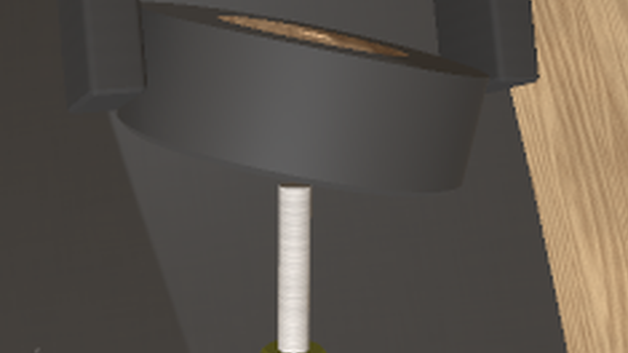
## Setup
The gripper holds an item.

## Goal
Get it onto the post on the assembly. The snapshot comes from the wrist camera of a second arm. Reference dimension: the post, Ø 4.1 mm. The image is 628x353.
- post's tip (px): (295, 185)
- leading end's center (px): (289, 147)
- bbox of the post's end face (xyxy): [279, 182, 310, 188]
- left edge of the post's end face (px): (278, 185)
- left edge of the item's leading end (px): (117, 115)
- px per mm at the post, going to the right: 7.9
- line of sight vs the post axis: 78.5 degrees
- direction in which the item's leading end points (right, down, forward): [-0.19, 0.88, 0.43]
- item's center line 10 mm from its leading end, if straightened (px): (290, 62)
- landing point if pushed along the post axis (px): (289, 201)
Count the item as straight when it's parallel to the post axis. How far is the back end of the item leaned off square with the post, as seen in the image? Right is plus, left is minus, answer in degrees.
11.0°
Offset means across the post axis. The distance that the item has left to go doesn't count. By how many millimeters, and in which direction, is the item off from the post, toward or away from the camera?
9.7 mm toward the camera
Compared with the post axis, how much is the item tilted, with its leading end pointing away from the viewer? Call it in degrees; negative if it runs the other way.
0.4
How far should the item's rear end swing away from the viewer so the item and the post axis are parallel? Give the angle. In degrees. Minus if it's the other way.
0.4
